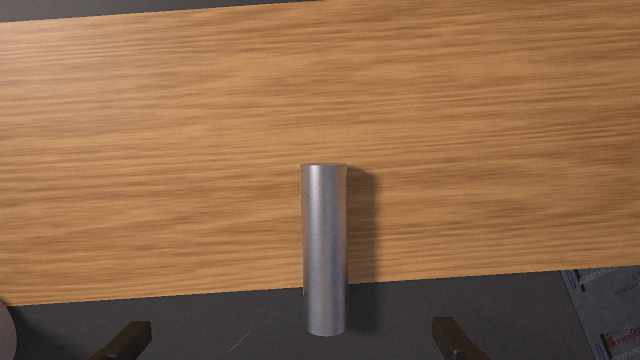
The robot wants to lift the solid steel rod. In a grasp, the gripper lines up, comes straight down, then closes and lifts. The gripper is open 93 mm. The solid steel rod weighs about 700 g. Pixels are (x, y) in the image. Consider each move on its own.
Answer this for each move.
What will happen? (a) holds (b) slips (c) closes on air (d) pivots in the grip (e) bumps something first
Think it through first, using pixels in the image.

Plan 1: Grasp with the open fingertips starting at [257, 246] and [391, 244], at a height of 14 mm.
Way in: clear.
The fingers overlap it by 17 mm from their tips.
Width at the pads: 31 mm
Once gripped, the pads press on it head-on.
Weight: about 700 g
Center of mass: [325, 246], 1 mm horizontally from the middle of where it's gripped
The pads can hold that.
Answer: a

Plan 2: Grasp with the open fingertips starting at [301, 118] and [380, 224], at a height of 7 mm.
Way in: clear.
The fingers overlap it by 23 mm from their tips.
They meet a corner or a slope.
That's too steep for friction to hold.
Answer: b

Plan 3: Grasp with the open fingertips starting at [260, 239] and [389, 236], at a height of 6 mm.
Way in: clear.
The fingers overlap it by 26 mm from their tips.
Width at the pads: 31 mm
Once gripped, the pads press on it head-on.
Weight: about 700 g
Center of mass: [325, 246], 3 mm horizontally from the middle of where it's gripped
The pads can hold that.
Answer: a

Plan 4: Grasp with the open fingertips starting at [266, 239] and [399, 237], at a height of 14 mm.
Way in: clear.
The fingers overlap it by 18 mm from their tips.
Width at the pads: 31 mm
Once gripped, the pads press on it head-on.
Weight: about 700 g
Center of mass: [325, 246], 5 mm horizontally from the middle of where it's gripped
The pads can hold that.
Answer: a

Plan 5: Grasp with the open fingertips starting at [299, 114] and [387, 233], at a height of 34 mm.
Way in: clear.
Between the pads: nothing. They close 3 mm short of it.
Answer: c

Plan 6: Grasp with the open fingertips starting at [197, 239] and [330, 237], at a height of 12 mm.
Way in: a finger hits the solid steel rod at [332, 249].
Answer: e
